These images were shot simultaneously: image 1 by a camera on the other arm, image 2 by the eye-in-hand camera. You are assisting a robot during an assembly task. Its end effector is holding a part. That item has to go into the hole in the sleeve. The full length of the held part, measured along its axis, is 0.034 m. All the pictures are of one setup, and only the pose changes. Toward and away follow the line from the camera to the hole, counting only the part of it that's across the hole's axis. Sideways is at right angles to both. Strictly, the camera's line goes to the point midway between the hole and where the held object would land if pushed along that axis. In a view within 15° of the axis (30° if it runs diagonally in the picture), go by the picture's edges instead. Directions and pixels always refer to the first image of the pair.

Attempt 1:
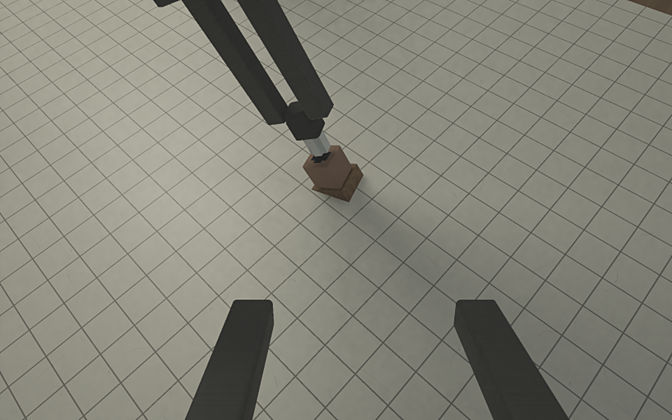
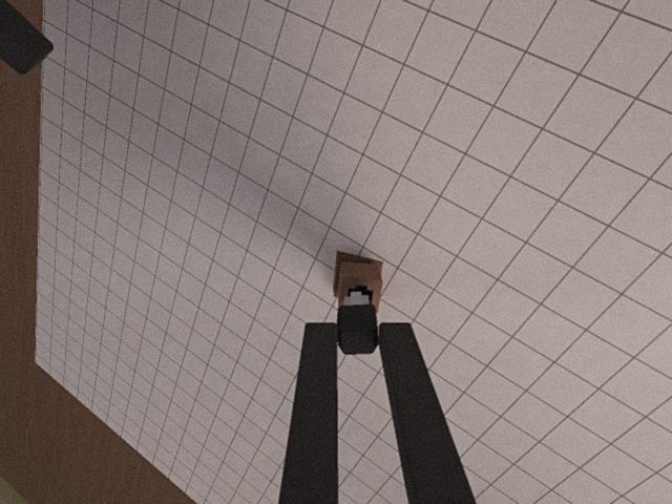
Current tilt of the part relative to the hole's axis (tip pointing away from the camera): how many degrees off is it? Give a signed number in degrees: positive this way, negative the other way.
1.9

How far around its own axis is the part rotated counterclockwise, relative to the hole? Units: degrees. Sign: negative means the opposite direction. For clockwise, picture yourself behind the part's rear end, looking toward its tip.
10.0
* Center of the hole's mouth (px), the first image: [320, 156]

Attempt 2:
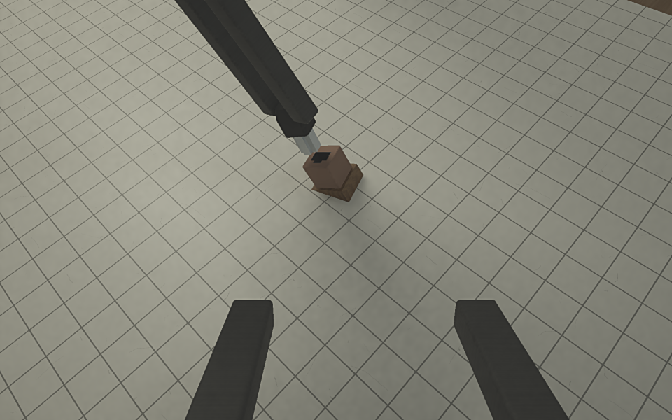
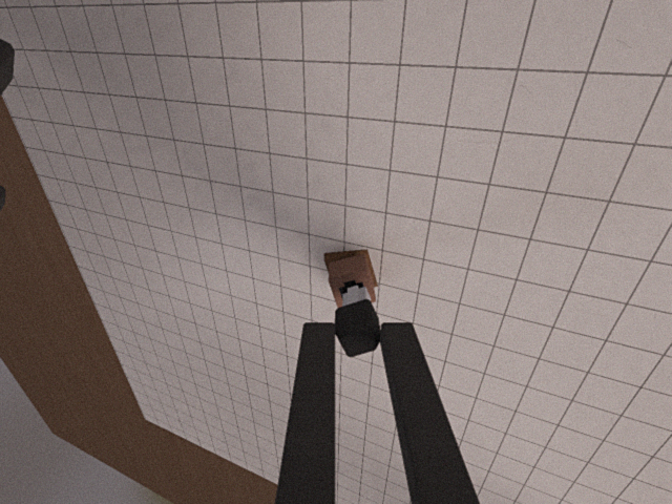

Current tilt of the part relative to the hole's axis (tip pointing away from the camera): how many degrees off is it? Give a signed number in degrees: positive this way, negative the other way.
-0.6

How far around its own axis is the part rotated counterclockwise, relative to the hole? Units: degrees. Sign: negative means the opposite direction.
6.7
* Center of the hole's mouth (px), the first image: [320, 156]

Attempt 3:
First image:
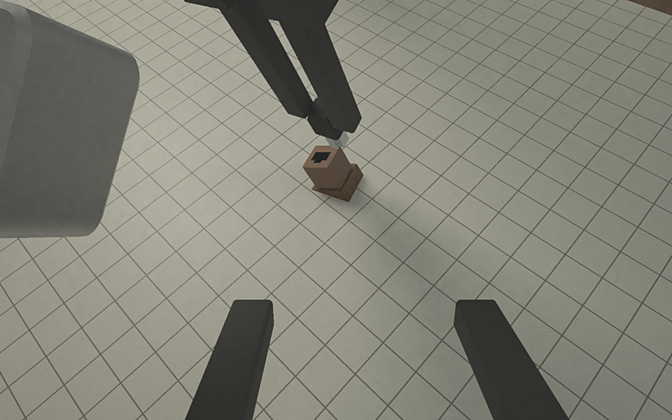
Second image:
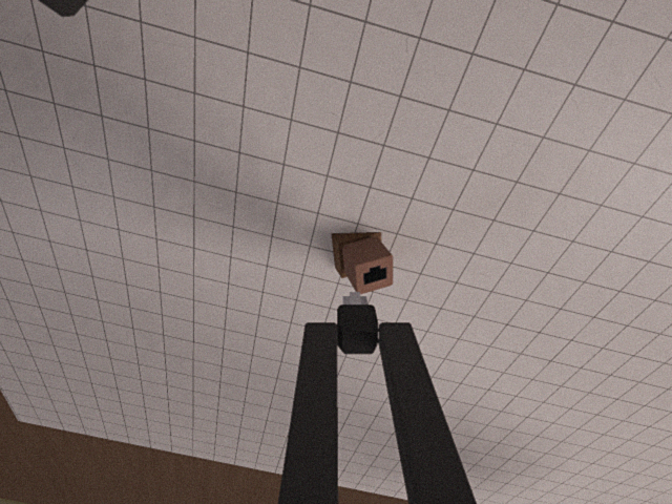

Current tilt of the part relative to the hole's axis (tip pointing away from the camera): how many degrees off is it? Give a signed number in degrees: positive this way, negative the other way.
22.0

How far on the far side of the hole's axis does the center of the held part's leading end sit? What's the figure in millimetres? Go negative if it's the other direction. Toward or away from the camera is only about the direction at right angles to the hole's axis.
-6.2

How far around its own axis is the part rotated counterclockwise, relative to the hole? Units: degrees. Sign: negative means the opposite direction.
-7.5
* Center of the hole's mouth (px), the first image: [320, 156]

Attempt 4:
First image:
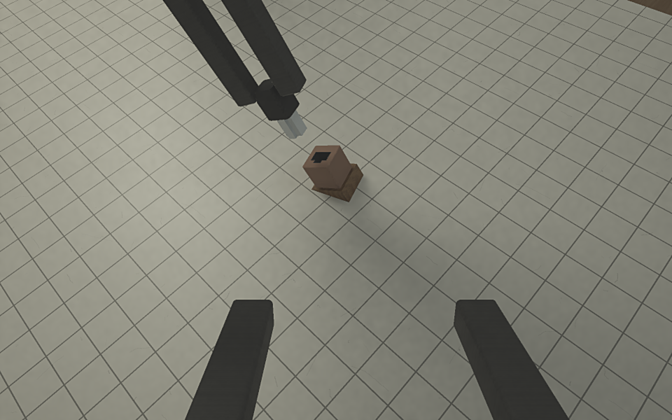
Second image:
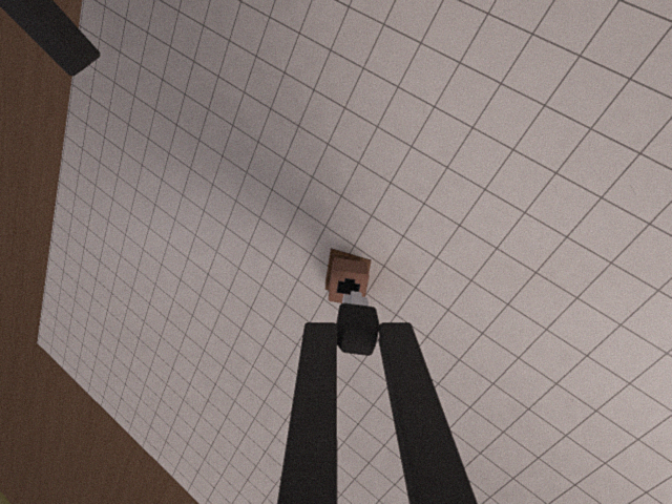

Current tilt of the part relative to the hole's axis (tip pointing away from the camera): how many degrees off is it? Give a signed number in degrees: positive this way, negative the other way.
-2.0

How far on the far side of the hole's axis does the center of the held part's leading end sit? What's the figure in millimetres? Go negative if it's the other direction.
-1.3

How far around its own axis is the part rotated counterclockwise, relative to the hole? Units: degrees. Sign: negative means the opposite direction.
0.6
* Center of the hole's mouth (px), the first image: [320, 156]

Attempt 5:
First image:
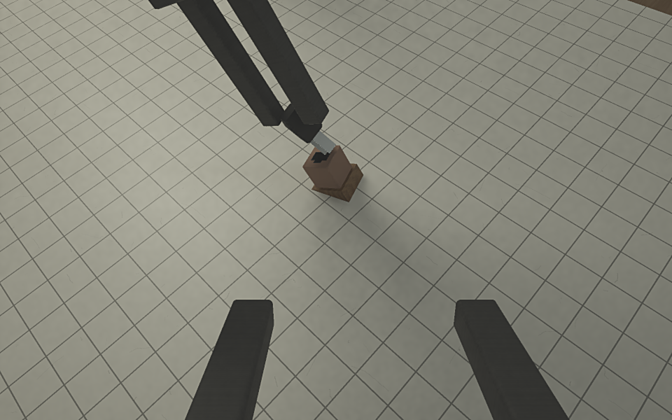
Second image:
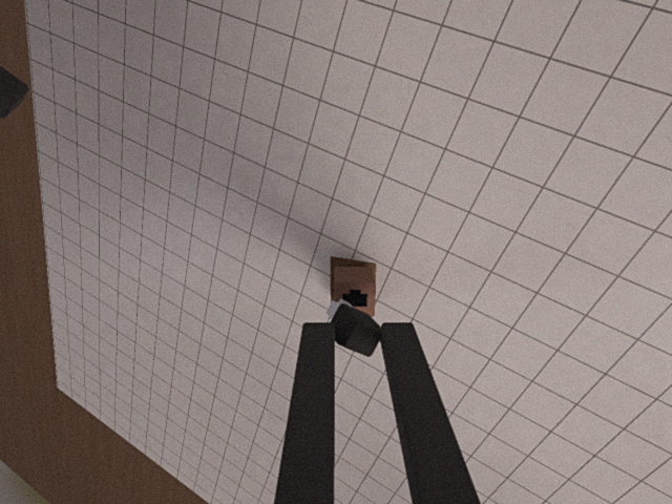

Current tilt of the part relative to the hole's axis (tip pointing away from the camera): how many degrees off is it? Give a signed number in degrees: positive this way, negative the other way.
-6.9

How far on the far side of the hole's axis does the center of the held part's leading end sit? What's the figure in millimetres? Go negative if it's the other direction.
-4.0

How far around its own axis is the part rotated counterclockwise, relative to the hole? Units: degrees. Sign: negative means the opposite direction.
-30.3
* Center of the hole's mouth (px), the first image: [320, 156]

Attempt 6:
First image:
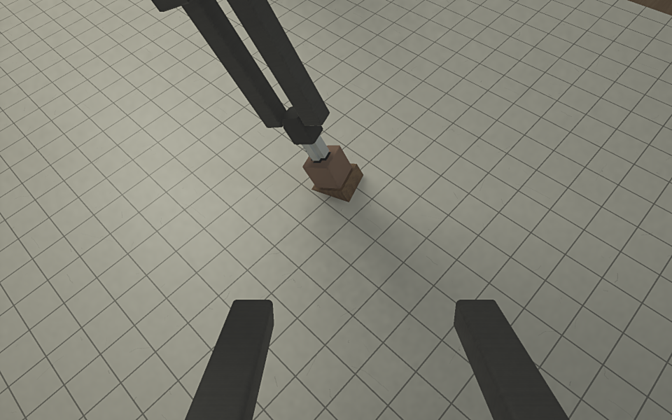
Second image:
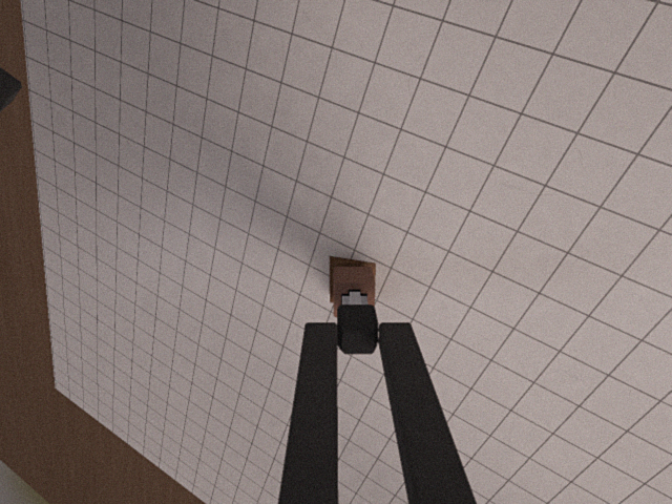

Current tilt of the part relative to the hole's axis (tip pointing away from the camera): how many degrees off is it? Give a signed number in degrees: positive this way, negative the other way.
0.0

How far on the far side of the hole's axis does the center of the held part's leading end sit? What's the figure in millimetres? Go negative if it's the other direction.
0.0

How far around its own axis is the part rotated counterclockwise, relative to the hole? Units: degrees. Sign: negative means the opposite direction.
0.0
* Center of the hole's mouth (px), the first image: [320, 156]
